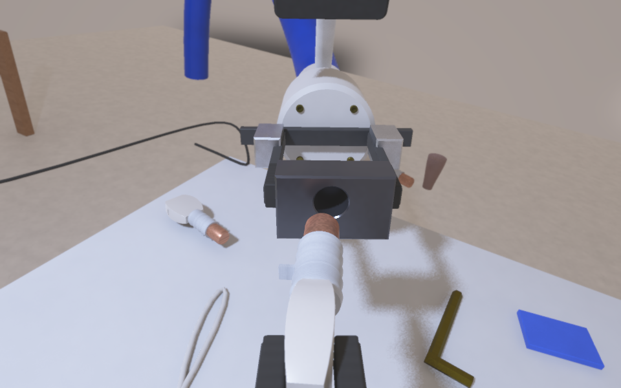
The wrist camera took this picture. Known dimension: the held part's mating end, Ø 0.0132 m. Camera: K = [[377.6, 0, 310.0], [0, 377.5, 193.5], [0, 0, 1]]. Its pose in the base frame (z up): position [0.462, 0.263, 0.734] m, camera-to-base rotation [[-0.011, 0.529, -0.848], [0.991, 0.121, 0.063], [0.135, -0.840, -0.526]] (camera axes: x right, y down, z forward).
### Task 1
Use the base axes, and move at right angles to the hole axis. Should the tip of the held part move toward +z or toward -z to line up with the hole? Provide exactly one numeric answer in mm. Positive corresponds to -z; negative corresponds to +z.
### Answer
-2.8

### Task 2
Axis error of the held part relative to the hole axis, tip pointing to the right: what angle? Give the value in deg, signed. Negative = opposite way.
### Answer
4

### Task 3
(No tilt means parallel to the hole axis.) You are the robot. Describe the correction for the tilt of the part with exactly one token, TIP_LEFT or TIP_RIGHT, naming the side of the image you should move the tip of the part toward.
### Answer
TIP_LEFT

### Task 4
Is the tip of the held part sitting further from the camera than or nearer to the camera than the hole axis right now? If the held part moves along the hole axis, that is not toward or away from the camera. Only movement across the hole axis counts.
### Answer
Further

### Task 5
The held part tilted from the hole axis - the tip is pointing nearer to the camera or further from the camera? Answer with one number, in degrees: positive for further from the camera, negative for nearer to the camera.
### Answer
-1

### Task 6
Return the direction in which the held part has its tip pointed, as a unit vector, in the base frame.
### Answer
[-1.00, 0.07, -0.05]

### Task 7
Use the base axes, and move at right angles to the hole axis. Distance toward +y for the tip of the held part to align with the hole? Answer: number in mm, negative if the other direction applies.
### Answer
3.7

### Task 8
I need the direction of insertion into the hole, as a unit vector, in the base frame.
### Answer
[-1.00, 0.00, -0.08]

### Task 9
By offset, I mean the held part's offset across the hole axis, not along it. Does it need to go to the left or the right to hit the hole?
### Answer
right

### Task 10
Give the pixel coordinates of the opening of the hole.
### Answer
(331, 202)

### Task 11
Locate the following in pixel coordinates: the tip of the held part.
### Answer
(322, 225)

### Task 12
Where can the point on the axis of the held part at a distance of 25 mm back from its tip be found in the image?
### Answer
(318, 267)

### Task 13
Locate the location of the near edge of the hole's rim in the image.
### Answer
(330, 187)

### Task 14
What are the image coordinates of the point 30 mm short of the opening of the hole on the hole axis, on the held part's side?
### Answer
(335, 244)

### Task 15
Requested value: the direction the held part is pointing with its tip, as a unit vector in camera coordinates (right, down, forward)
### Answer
[0.08, -0.48, 0.87]

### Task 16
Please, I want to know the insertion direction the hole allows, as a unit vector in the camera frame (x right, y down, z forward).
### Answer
[0.00, -0.46, 0.89]

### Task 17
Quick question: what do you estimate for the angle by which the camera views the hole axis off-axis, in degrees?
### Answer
29

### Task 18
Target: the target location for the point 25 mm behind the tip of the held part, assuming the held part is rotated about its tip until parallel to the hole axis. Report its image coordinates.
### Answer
(324, 266)

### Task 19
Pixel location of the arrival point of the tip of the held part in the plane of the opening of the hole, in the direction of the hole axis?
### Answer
(321, 207)
